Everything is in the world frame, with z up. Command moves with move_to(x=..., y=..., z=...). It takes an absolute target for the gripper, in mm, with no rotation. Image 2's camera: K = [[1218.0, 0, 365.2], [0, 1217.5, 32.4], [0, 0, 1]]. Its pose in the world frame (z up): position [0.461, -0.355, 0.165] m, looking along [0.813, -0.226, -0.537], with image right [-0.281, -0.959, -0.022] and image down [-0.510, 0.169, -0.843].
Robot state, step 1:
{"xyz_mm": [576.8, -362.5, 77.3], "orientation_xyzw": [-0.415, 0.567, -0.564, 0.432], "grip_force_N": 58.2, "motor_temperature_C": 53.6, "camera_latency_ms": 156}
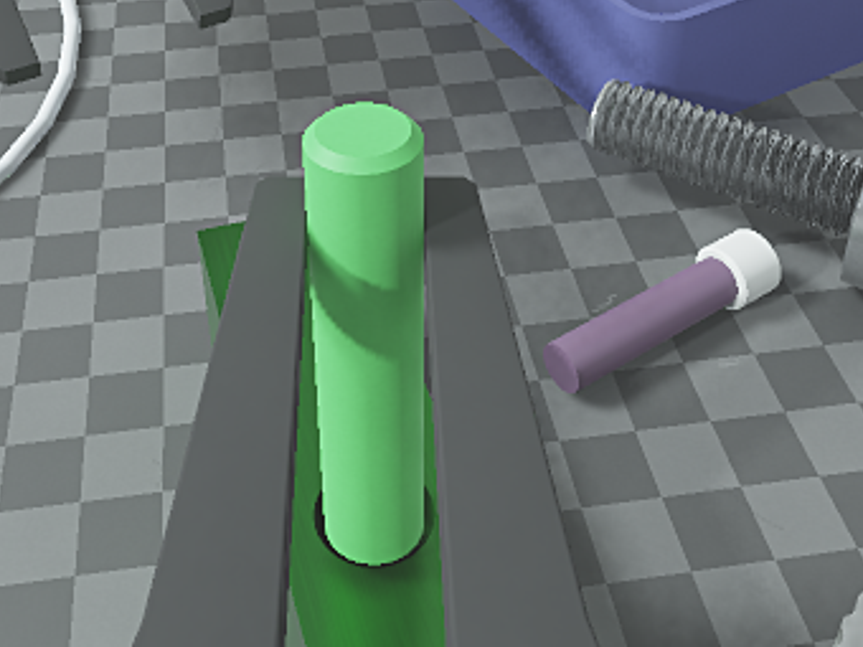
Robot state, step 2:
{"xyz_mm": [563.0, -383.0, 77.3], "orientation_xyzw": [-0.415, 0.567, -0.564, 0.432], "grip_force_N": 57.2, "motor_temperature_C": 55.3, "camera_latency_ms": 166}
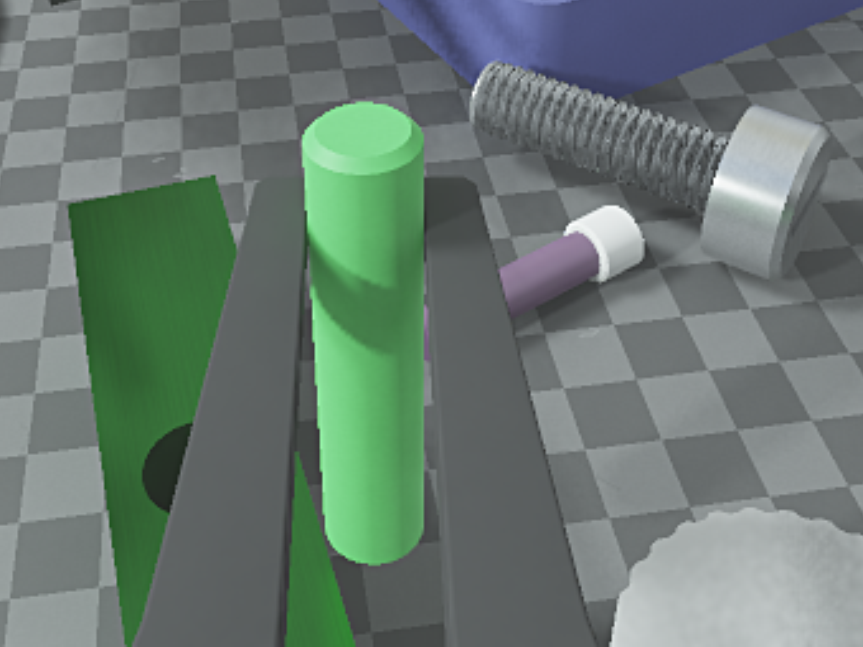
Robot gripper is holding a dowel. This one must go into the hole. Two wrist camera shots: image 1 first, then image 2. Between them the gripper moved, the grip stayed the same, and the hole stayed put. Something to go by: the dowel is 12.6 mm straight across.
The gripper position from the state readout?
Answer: [563.0, -383.0, 77.3]
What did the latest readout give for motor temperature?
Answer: 55.3 C
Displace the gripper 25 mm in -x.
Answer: move_to(x=538.0, y=-383.0, z=77.3)
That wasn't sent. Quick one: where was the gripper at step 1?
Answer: [576.8, -362.5, 77.3]
